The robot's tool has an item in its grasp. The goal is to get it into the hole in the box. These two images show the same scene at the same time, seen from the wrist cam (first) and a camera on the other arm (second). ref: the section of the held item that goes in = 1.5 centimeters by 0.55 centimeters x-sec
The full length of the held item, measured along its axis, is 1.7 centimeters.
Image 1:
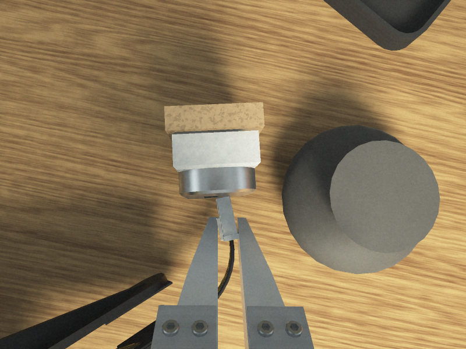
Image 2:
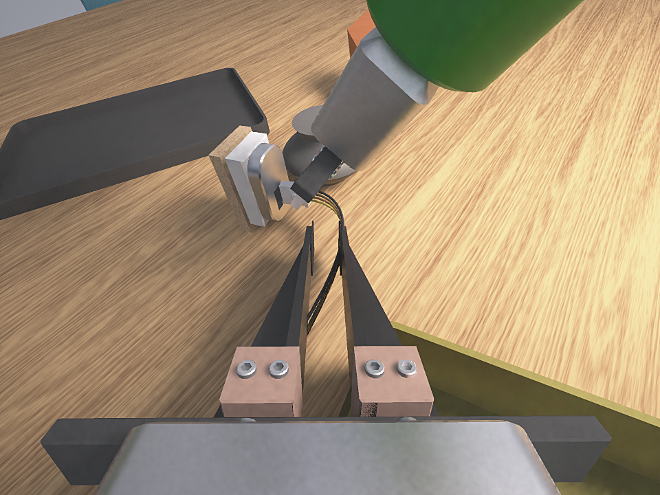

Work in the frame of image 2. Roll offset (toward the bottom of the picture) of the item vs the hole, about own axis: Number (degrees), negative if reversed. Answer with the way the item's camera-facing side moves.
0
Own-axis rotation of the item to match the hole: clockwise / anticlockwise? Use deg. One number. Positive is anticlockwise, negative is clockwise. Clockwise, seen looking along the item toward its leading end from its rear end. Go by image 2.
0
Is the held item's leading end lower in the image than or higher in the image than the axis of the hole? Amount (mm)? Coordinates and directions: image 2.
Higher, 4 mm
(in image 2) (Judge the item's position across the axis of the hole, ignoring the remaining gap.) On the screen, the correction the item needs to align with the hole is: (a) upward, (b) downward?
(b) downward
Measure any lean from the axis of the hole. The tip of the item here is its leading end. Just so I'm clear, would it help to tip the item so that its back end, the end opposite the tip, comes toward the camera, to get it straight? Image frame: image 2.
Yes
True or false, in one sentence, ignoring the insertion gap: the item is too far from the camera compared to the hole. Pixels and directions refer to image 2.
True, it is too far from the camera.
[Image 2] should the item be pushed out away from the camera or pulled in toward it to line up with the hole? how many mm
pulled in toward the camera, 2 mm
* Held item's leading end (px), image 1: (222, 197)
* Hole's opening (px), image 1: (211, 196)
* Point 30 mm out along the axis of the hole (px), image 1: (215, 270)
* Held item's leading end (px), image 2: (282, 192)
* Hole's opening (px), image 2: (278, 198)
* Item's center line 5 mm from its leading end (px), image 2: (289, 193)
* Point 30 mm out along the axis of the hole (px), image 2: (322, 208)
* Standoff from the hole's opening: 1 mm
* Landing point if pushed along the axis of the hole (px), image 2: (281, 192)
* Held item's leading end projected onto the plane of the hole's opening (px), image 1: (222, 196)
